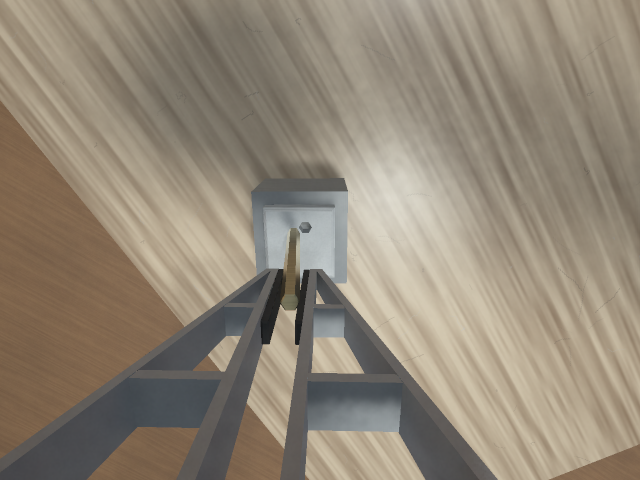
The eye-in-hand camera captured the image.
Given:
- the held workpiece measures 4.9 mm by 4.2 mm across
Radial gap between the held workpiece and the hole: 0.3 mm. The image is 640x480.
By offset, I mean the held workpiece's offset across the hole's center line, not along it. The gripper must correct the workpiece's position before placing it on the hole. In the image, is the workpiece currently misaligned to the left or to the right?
To the left
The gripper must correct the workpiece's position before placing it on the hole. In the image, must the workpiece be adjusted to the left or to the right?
To the right
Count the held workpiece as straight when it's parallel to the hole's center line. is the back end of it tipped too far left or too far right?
right
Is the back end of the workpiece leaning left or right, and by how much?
Right, 4°
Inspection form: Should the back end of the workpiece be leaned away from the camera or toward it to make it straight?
The back end should be leaned 2° away from the camera.
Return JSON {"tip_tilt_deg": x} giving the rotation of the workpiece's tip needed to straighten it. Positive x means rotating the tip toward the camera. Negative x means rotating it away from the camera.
{"tip_tilt_deg": 2}
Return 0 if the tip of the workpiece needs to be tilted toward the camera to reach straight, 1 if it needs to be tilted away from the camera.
0
